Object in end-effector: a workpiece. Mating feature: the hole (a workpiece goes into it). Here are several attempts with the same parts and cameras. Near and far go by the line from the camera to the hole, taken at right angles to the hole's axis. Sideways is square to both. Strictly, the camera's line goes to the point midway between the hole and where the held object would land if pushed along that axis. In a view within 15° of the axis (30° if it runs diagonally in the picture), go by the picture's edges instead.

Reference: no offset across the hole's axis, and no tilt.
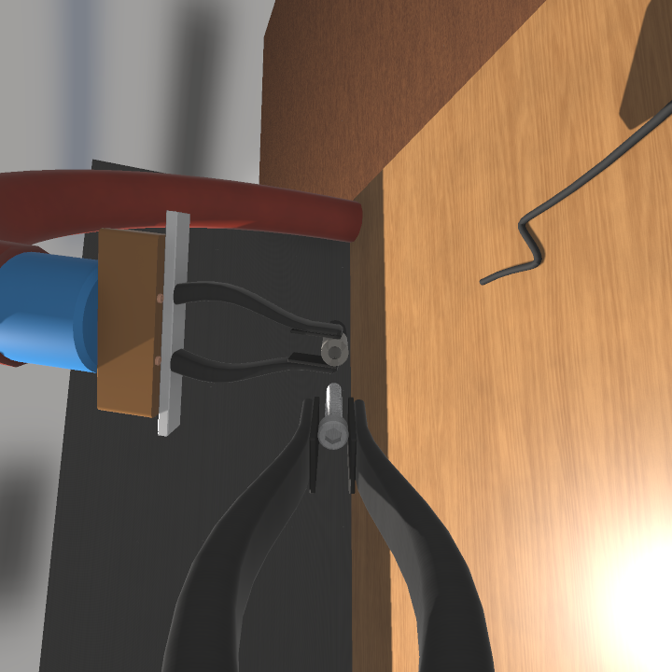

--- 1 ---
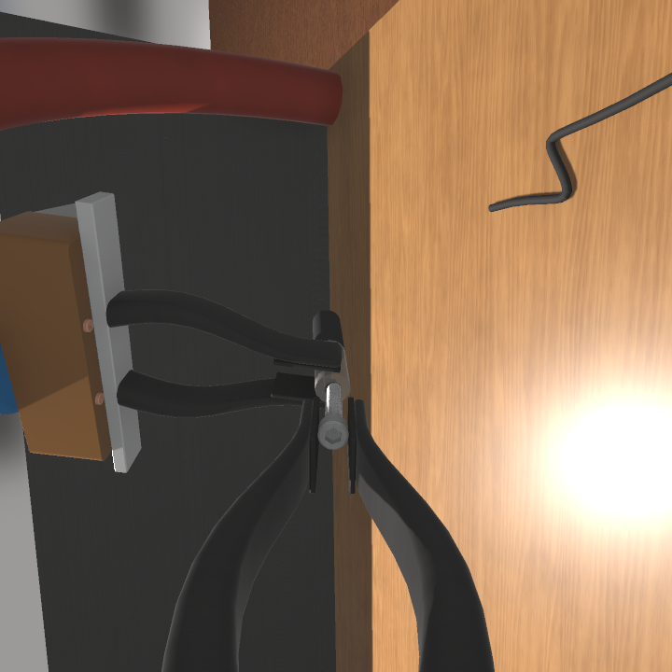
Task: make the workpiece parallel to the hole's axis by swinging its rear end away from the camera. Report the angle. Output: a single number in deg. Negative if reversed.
+18

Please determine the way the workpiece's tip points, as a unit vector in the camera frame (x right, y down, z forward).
[0.00, -0.21, 0.98]

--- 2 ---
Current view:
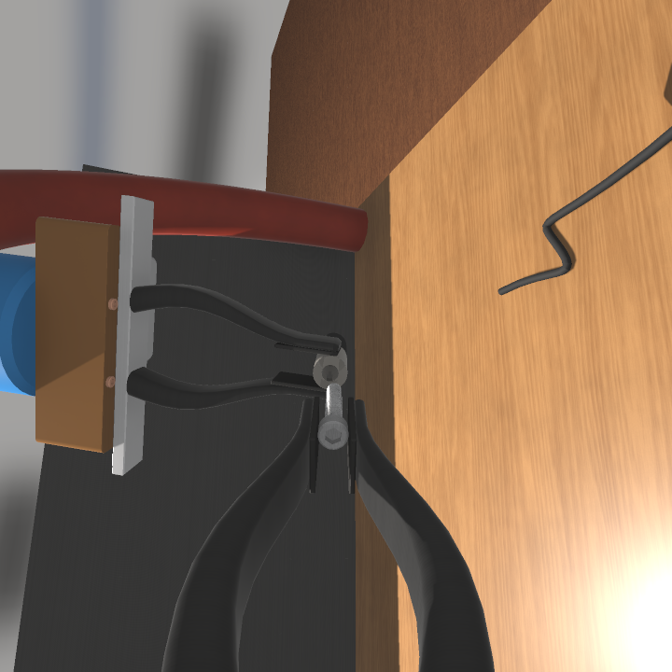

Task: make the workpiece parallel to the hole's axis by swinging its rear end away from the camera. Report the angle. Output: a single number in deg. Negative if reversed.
-2

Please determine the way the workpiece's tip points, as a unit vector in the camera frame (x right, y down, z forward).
[0.00, -0.21, 0.98]

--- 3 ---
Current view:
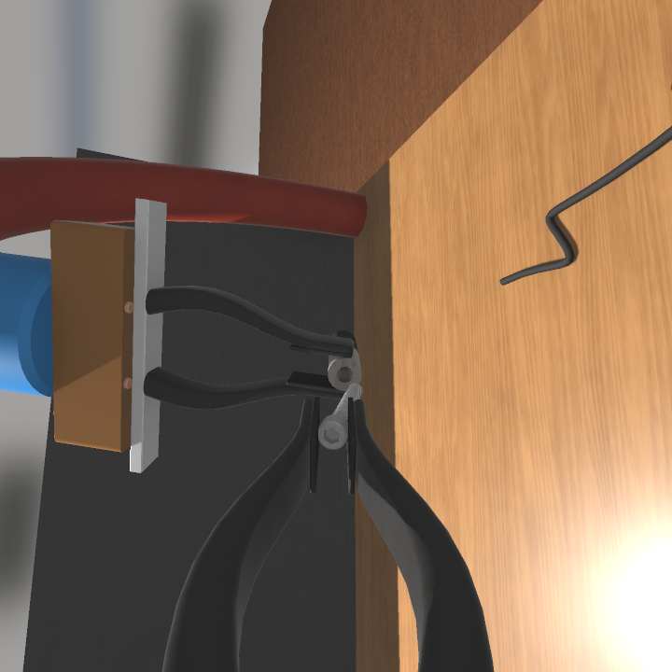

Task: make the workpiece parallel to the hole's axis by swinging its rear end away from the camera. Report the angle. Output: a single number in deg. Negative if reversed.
+1

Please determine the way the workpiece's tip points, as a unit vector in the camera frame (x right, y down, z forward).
[0.21, -0.21, 0.96]

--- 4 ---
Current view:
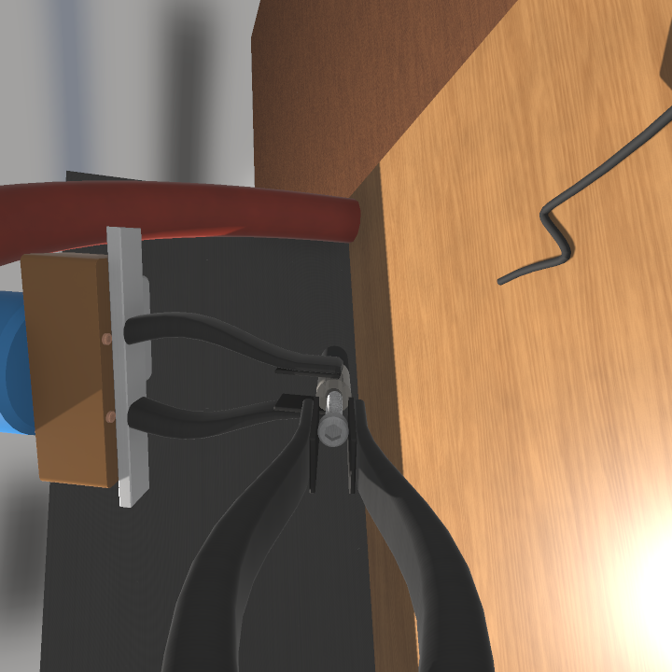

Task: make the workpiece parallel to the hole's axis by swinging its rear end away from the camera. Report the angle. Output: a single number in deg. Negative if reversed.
+6

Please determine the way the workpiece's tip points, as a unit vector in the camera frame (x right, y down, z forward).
[0.01, -0.10, 0.99]

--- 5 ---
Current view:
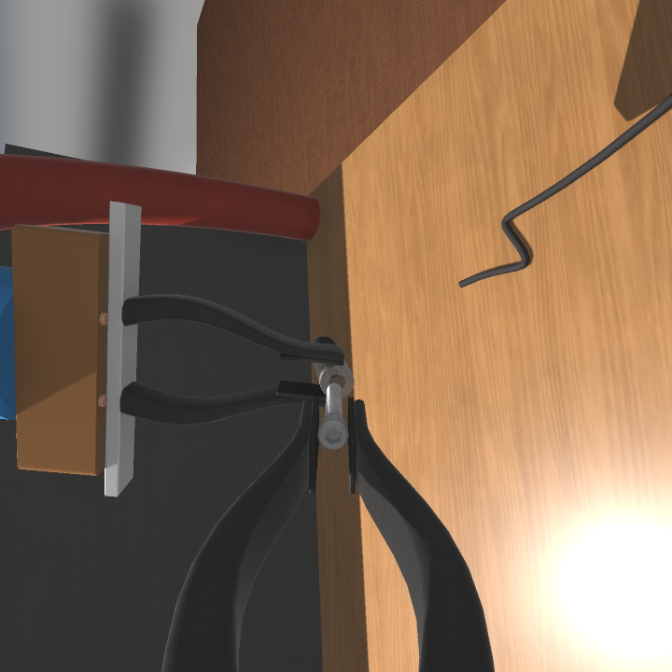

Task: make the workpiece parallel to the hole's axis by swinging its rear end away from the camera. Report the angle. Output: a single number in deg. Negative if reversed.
+3

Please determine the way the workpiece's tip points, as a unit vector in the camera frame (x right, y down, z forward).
[0.00, -0.21, 0.98]

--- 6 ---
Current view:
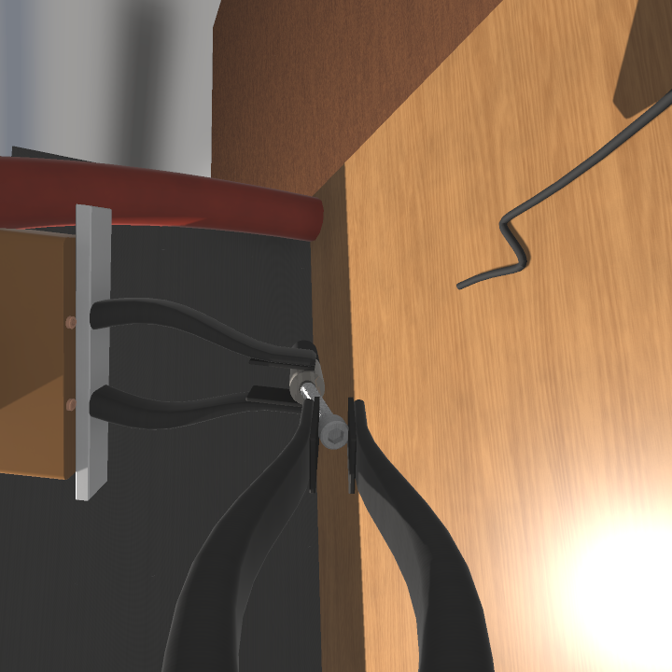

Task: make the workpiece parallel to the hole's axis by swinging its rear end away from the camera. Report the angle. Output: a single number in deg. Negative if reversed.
-1

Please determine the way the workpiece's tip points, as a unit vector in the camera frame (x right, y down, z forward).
[-0.25, -0.21, 0.94]

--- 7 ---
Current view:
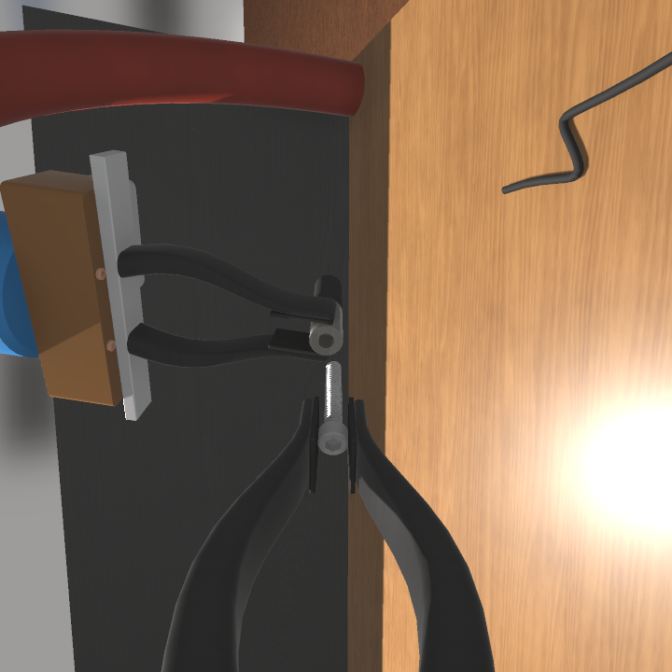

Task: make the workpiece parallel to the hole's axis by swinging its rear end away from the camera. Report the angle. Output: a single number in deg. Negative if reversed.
0

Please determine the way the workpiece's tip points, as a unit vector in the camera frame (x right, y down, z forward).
[0.00, -0.48, 0.87]
